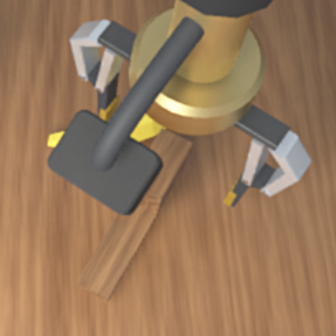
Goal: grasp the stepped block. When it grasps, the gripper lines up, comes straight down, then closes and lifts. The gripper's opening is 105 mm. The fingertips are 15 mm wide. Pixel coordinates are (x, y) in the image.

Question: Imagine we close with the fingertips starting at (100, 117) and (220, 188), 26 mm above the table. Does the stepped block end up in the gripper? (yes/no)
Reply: yes
